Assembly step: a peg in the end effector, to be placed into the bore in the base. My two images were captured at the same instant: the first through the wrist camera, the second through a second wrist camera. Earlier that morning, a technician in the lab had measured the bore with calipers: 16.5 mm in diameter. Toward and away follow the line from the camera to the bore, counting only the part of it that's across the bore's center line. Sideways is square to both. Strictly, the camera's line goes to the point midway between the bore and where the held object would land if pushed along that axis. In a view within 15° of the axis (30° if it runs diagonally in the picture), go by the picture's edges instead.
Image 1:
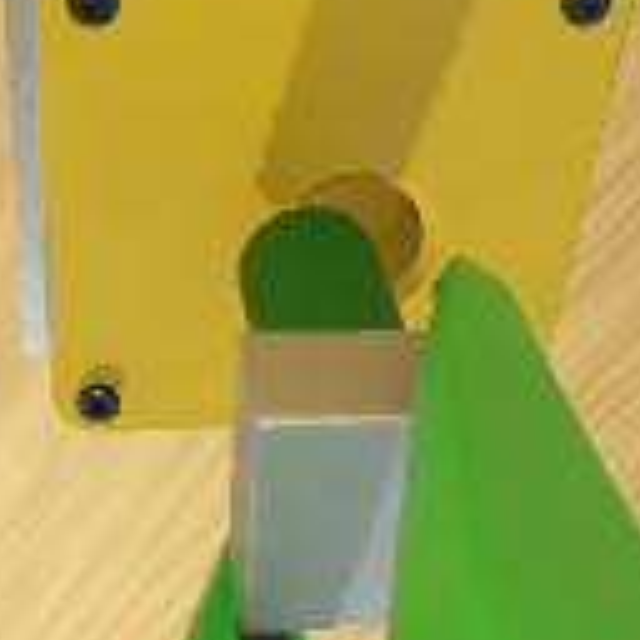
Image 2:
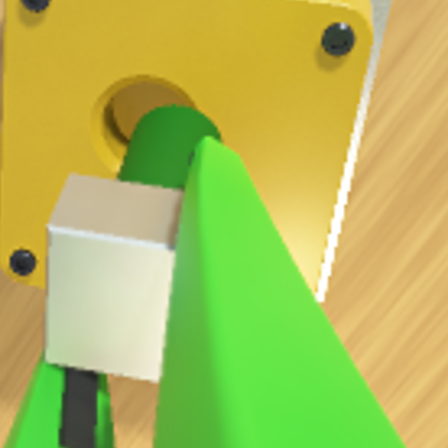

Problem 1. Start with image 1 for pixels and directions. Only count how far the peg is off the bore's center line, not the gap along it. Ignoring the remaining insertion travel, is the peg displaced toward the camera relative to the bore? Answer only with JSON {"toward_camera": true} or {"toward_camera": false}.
{"toward_camera": true}
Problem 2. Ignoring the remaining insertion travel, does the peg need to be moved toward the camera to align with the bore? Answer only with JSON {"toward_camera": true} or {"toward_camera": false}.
{"toward_camera": false}
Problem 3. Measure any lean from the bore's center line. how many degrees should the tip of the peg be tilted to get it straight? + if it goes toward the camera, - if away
+7°
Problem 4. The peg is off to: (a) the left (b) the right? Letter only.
a
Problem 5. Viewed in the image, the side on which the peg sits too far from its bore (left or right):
Left
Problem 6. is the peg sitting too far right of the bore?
no
